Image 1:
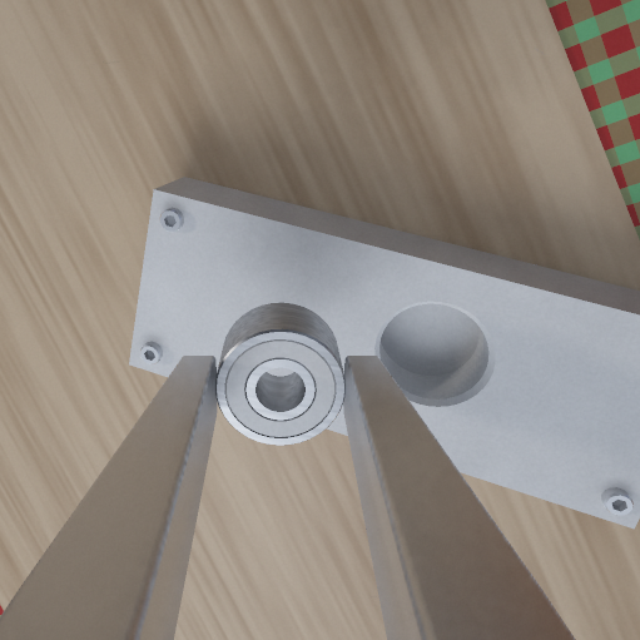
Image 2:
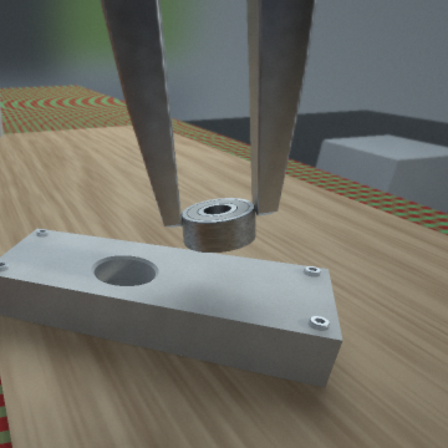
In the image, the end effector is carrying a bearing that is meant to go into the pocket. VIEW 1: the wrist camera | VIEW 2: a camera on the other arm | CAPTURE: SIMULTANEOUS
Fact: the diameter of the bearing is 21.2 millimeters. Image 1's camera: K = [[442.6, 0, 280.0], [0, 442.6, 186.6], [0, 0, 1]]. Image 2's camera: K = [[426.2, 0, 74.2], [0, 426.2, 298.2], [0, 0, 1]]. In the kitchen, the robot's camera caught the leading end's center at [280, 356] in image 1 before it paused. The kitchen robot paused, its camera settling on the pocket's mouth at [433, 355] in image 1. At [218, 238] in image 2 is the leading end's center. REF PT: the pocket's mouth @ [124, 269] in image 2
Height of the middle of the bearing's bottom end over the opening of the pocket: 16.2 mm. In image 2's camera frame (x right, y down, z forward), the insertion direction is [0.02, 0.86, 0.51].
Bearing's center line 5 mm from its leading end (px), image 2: [217, 223]
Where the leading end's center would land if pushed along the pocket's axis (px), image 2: [211, 284]
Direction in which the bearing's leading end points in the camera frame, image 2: [0.21, 0.86, 0.46]

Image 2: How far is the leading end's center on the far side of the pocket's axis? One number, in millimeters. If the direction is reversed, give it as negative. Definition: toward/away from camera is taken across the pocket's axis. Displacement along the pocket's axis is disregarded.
-5.0
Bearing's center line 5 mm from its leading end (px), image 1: [280, 373]
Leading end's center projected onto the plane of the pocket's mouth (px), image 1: [295, 314]
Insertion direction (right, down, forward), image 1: [0.19, -0.19, 0.96]

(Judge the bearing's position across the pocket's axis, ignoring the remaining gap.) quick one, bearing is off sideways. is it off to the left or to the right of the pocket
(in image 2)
to the right

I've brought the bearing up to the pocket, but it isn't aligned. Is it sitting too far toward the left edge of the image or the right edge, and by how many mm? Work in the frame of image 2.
The right edge, 29.3 mm

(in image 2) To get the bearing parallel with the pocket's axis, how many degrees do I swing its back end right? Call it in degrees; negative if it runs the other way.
11
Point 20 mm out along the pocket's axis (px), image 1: [450, 423]
